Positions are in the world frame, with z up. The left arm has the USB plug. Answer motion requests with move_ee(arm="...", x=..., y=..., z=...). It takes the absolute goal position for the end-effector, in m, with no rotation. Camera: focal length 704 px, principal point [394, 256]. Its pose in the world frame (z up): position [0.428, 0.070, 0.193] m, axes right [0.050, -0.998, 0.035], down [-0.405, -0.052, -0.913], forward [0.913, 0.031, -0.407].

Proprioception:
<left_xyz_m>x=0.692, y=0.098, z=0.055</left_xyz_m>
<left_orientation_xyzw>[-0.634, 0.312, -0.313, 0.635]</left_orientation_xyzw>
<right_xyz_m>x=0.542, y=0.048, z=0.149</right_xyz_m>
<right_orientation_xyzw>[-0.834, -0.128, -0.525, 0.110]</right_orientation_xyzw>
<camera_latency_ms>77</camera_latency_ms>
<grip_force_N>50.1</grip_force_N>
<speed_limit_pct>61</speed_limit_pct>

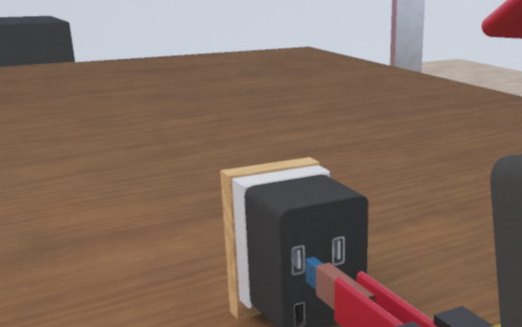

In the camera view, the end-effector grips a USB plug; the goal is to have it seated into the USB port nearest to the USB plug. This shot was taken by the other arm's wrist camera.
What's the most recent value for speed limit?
61%
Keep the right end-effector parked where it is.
move_ee(arm="right", x=0.542, y=0.048, z=0.149)
